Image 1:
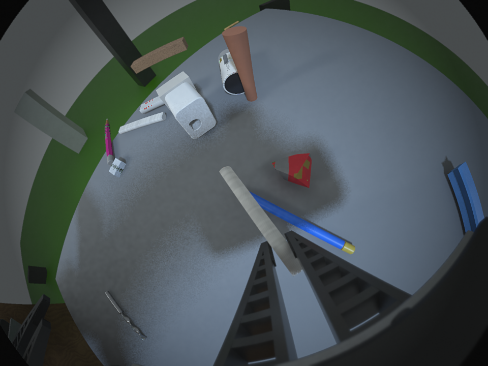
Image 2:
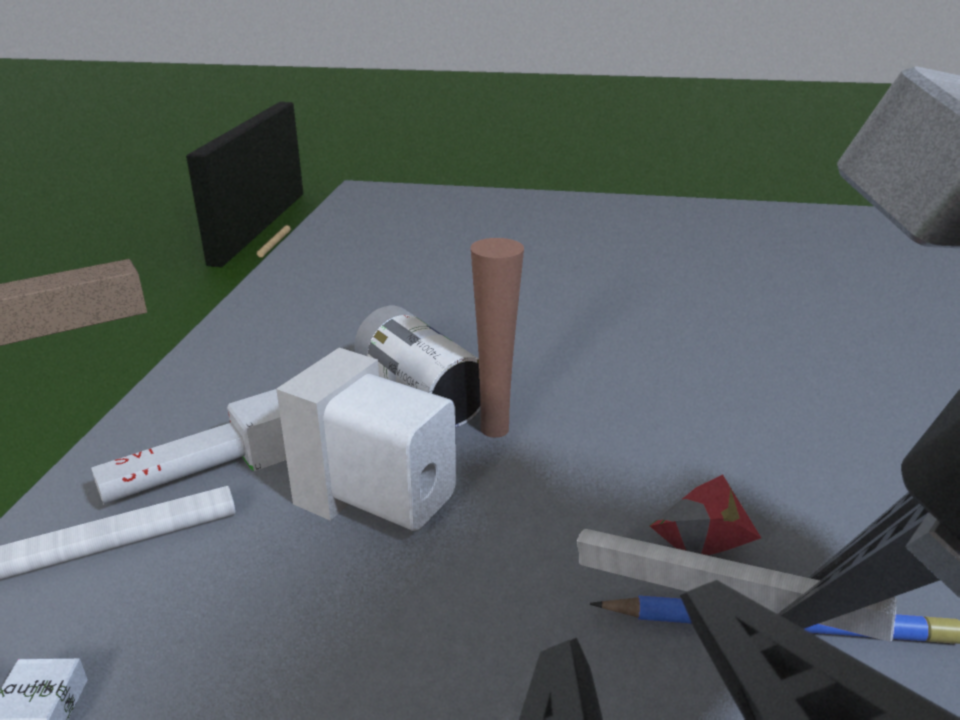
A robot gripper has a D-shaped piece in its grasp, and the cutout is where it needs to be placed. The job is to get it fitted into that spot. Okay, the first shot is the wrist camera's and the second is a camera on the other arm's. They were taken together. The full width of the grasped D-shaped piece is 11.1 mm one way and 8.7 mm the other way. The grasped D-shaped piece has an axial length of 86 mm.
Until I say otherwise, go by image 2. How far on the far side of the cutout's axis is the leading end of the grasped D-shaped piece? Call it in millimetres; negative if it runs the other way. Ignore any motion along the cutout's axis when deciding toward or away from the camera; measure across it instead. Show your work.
Image 2: leading end at (581, 546), cutout at (427, 481)
Image 1: leading end at (224, 171), cutout at (195, 125)
Let g be the gap along the axis, d the offset away from image 2's camera, and s the offset downward in image 2
s ≈ 1.5 mm
In image 2 it looks 51.6 mm out along the axis: 0.89 g + 0.45 d = 51.6
In image 1 it looks -1.5 mm across the axis (right is positive): 0.73 d - 0.68 s = -1.5
Solving: g = 58.3 mm, d = -0.7 mm
=> -0.7
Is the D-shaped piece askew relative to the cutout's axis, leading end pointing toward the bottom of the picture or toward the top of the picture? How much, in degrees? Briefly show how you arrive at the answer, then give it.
Leading end at (581, 546)
50 mm back along its center line: (749, 585)
If it were straight, that would be at (746, 610)
The difference has a component of 23.7 px toward the top of the picture
At about 3.66 px/mm, that's 23.7 / 3.66 = 6.5 mm
Its rear end leans asin(6.5 / 50) = 7° that way, so its leading end points toward the bottom of the picture
=> Down, 7 deg
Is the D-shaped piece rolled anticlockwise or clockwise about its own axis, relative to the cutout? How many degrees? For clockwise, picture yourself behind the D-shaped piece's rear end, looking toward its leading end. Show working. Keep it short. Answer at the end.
Across its leading end, its midline runs from (580, 532) to (583, 560)
Matched to the cutout, that would run from (580, 532) to (583, 560)
So it's rolled about 0°
=> 0 deg
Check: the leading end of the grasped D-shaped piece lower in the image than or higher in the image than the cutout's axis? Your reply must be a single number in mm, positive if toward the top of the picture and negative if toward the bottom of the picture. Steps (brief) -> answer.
Leading end at (581, 546), cutout at (427, 481)
Gap along the axis ≈ 58.1 mm
Pushed straight in, it lands at (424, 485)
Its miss has a component of 4.5 px toward the bottom of the picture
Scale that way ≈ 2.98 px/mm
Offset = 4.5 / 2.98 = 1.5 mm
=> -1.5
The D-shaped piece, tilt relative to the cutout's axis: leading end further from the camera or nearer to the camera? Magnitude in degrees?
Further, 6 deg
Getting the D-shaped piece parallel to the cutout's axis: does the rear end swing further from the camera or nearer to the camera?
Further
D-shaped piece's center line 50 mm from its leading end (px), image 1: (263, 225)
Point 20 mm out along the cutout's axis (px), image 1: (204, 138)
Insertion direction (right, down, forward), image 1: [-0.55, -0.75, 0.37]
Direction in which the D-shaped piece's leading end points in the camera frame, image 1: [-0.52, -0.68, 0.52]
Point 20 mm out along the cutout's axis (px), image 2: (477, 501)
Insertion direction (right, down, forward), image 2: [-0.86, -0.25, 0.44]
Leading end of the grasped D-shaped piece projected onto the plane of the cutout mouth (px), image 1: (194, 126)
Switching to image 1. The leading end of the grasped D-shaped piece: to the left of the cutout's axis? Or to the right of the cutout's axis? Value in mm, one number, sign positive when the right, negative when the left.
-1.5
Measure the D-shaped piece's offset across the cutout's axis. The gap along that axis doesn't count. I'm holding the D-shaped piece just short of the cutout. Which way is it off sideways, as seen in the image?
Left.
